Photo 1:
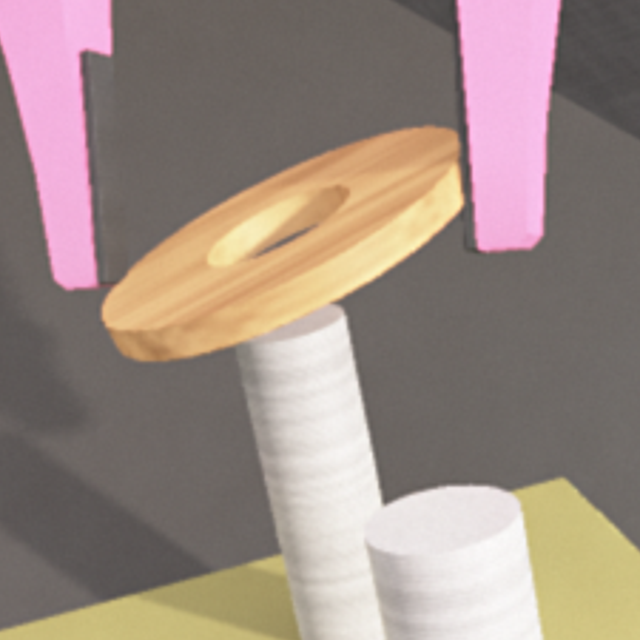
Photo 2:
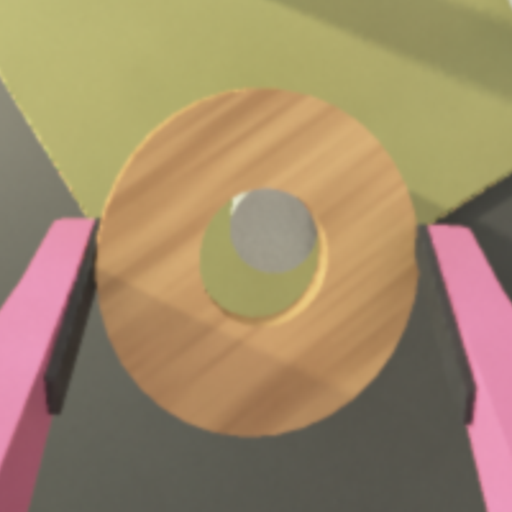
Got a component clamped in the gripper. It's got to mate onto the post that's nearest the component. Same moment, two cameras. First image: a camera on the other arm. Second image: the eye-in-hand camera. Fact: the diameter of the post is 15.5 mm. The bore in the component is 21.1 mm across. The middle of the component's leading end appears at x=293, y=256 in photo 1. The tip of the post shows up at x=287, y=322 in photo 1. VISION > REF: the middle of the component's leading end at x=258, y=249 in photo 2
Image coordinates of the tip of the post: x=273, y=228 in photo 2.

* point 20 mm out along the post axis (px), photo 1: x=257, y=178
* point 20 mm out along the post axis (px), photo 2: x=275, y=274
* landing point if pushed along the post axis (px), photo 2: x=258, y=230
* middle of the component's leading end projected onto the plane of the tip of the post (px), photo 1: x=306, y=320
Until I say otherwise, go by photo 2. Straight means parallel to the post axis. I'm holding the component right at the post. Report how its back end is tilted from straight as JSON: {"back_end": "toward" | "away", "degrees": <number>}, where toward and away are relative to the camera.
{"back_end": "toward", "degrees": 7}
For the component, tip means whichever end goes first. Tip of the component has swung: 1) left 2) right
1
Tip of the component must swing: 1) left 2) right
2
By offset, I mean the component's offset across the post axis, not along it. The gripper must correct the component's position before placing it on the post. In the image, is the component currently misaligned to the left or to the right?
To the left
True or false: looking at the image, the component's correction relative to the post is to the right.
True
